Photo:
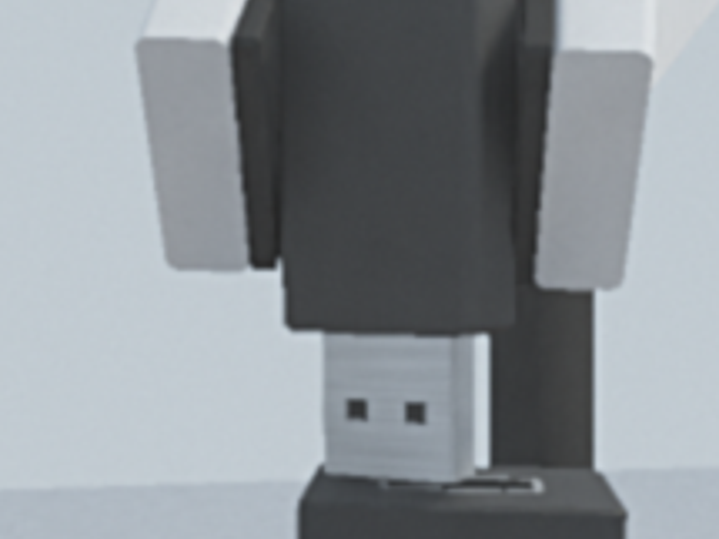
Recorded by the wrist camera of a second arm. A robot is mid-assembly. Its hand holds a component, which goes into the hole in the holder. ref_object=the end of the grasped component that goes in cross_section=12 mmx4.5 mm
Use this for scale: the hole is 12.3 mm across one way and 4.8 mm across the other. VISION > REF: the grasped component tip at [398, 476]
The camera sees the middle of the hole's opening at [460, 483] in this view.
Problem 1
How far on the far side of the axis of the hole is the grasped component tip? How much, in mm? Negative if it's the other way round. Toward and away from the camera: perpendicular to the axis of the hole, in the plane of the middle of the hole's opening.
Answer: -2.0
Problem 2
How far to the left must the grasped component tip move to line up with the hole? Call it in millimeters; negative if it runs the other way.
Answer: -5.2
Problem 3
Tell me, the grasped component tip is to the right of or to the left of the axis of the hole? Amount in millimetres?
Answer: left, 5.2 mm
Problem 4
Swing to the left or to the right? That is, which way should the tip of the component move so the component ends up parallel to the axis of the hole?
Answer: left
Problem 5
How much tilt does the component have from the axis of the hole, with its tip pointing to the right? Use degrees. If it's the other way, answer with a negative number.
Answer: 2
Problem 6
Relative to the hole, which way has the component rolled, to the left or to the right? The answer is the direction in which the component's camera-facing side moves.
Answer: left
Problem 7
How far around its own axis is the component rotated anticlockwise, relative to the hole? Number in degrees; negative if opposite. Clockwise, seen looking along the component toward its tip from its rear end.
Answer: -25
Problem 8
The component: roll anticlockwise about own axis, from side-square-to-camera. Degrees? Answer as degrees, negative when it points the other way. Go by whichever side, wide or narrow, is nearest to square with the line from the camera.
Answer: -27
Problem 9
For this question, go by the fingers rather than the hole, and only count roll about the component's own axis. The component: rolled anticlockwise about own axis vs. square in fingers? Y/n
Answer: no
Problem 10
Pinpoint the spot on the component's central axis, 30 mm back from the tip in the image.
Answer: [395, 103]
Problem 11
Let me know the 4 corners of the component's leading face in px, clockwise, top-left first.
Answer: [322, 475], [348, 466], [475, 476], [453, 486]
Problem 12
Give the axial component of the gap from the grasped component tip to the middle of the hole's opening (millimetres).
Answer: 0.9 mm
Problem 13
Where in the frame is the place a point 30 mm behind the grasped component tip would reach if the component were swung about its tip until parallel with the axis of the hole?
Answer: [406, 103]
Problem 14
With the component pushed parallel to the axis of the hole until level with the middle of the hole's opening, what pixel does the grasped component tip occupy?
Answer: [398, 486]
